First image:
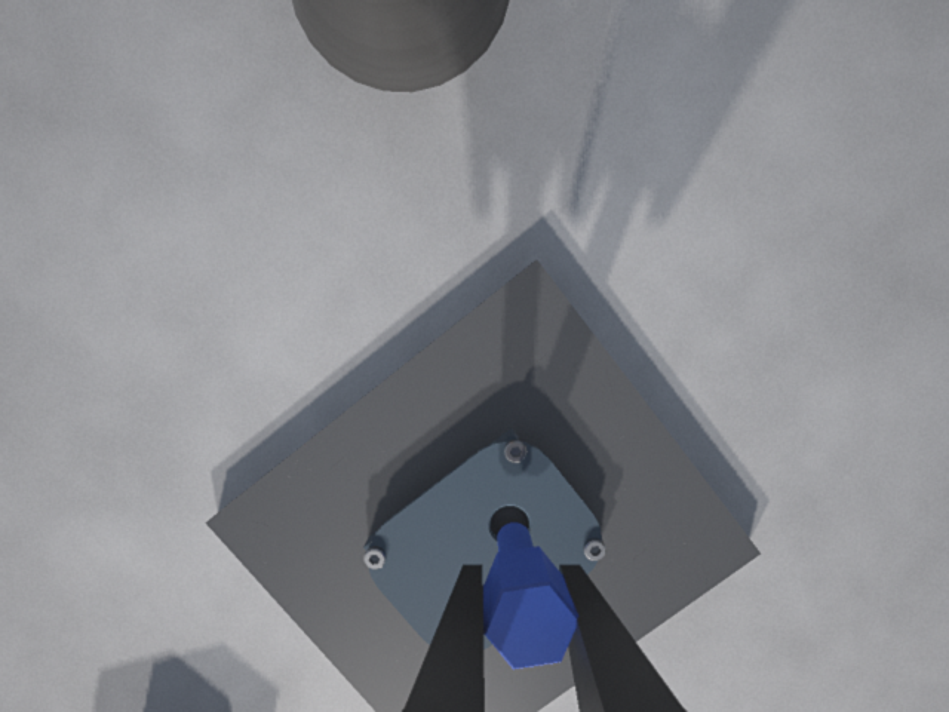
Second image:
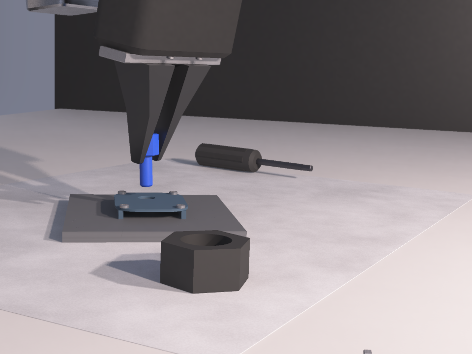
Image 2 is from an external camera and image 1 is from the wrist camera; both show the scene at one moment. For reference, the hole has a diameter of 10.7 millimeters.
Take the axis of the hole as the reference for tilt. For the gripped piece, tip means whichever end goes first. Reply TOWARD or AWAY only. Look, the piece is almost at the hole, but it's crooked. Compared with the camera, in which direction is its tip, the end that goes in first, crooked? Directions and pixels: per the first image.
AWAY

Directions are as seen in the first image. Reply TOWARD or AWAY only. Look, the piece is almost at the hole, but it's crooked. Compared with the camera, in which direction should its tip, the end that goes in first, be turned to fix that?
TOWARD
